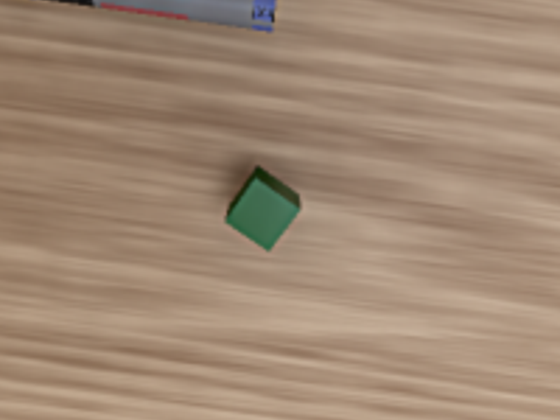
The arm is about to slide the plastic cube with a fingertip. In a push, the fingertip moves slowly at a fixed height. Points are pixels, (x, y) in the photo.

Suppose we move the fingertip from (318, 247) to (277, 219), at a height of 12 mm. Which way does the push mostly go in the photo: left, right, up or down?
left

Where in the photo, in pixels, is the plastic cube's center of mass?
(263, 208)

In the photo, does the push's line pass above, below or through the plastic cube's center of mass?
Through it

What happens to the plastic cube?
It slides along with almost no turn.
